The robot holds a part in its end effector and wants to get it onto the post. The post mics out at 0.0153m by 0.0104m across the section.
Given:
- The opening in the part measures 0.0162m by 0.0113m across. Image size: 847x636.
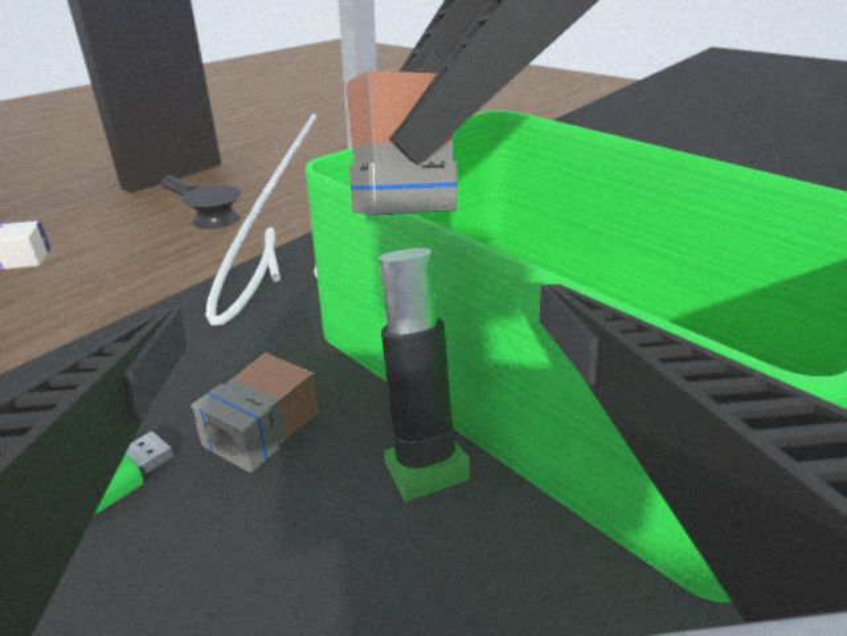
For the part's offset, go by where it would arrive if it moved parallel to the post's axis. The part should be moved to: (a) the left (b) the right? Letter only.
a
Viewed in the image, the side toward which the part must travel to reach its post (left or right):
Left
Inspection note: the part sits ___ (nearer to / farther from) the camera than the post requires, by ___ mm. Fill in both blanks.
Nearer to, 2.7 mm
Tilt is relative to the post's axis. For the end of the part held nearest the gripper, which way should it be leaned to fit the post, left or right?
left
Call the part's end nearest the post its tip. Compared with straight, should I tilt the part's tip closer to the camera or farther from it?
Farther from the camera.
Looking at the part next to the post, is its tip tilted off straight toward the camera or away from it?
Its tip is tilted off toward the camera.
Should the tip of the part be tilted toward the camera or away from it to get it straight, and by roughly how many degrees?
Away from the camera, 9°
